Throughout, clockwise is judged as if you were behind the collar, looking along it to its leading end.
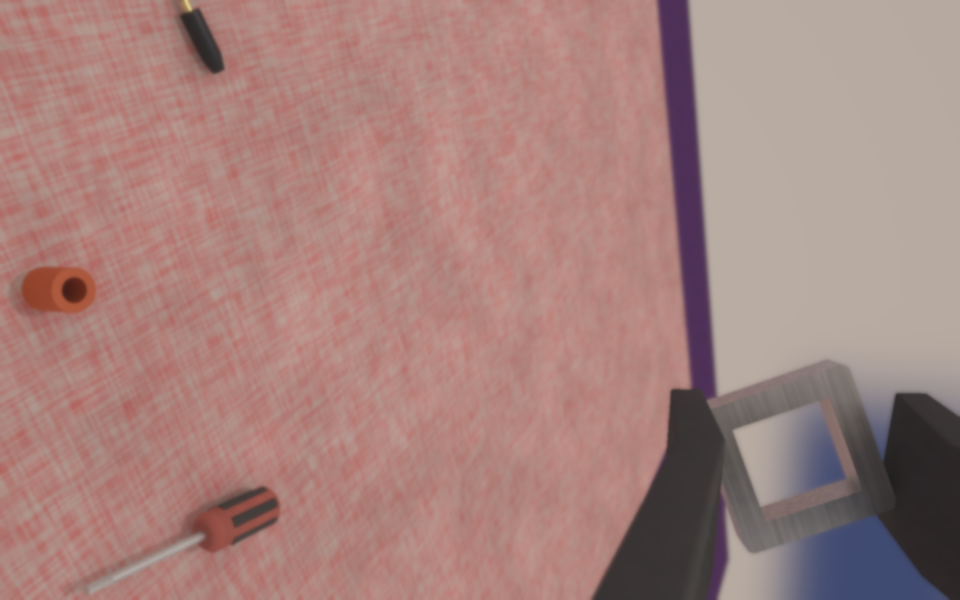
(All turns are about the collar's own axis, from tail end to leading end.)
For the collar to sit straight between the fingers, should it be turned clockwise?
yes
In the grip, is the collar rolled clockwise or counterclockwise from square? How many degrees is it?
counterclockwise, 21°
